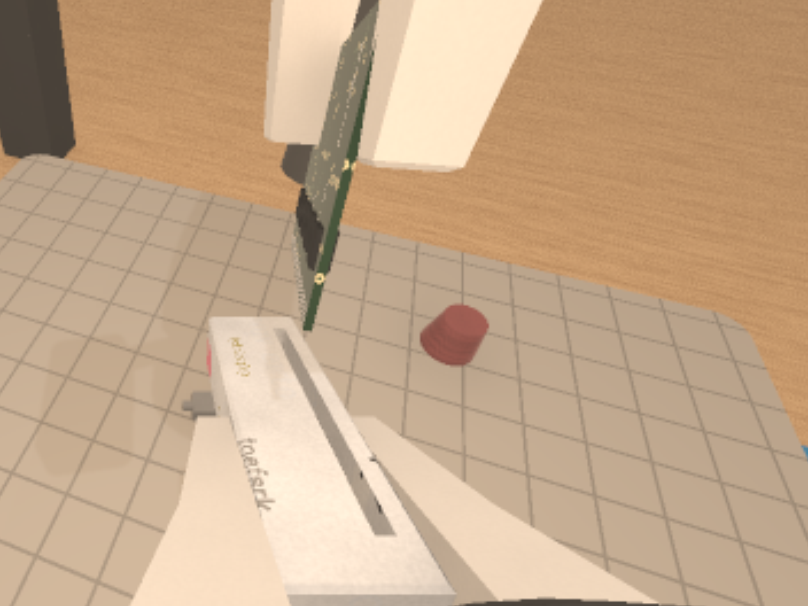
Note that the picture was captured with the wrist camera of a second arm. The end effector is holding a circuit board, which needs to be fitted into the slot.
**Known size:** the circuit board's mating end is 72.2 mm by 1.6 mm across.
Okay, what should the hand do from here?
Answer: Swing the circuit board's tail end 6 deg left and 4 deg to the near side, pivoting on its leading end. Roll it 12 deg counterclockwise, as seen from its tail end. Shift the circuit board 7.6 mm right and 22.1 mm to the near side. Then guide it straight in.
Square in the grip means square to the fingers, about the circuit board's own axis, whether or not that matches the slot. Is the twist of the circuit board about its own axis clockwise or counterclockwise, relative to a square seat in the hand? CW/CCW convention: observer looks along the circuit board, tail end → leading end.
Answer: Clockwise
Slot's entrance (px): (315, 400)
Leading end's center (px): (298, 276)
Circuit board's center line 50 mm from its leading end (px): (354, 40)
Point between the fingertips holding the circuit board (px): (334, 152)
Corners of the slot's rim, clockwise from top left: (272, 328), (284, 328), (396, 535), (374, 535)
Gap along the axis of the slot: 20.2 mm
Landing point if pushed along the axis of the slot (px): (288, 350)
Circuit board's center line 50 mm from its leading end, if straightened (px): (328, 37)
